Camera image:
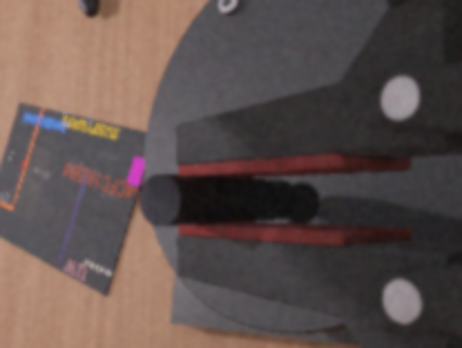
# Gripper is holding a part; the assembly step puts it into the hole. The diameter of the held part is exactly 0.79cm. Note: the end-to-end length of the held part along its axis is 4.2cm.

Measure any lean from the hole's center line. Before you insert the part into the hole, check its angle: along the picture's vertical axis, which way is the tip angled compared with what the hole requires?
Up
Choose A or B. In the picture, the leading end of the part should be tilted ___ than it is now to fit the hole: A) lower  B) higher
A
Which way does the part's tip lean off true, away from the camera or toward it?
Away
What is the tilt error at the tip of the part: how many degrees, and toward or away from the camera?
8° away from the camera
